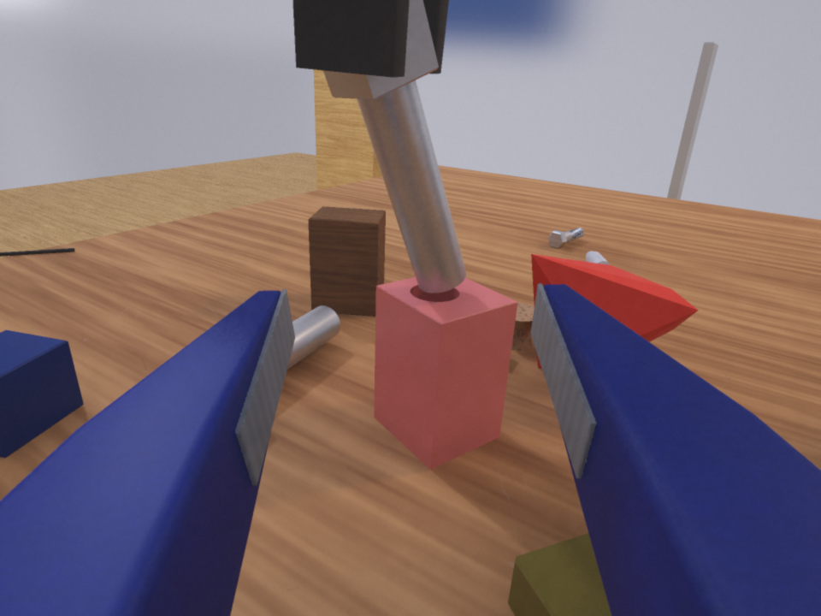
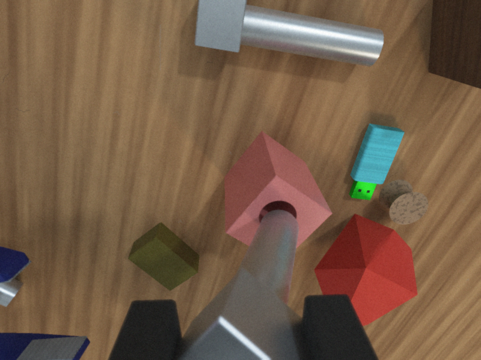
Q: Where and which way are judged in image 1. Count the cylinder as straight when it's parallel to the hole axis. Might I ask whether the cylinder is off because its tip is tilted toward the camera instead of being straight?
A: No
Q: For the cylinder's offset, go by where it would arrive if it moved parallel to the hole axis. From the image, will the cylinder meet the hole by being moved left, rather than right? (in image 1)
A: Yes
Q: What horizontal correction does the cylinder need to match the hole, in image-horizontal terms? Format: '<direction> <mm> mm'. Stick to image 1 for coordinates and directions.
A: left 2.0 mm
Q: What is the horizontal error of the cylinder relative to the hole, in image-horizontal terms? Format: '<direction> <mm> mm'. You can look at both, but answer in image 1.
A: right 2.0 mm
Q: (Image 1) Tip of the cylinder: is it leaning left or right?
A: Right.
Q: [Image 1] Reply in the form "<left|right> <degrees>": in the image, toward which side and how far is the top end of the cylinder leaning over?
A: left 17
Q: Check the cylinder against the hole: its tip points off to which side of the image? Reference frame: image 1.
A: Right
